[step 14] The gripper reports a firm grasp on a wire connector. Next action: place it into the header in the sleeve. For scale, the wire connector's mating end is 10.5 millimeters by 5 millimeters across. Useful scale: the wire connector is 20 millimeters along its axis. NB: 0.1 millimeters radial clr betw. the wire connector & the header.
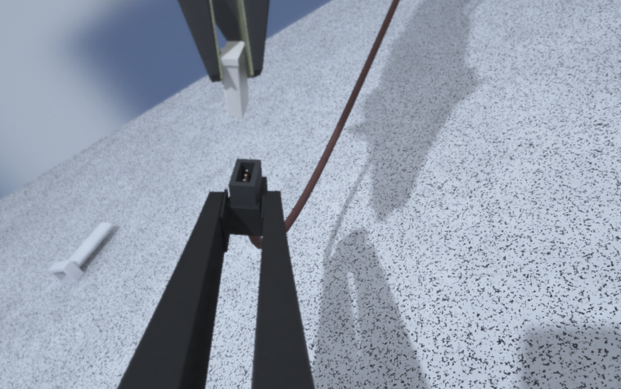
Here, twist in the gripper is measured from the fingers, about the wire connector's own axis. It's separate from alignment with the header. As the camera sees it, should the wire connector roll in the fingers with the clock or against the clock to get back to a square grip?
against the clock
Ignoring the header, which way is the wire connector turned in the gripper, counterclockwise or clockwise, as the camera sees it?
It's turned clockwise in the gripper.
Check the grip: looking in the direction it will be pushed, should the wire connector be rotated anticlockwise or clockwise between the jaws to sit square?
It should be rotated anticlockwise between the jaws.
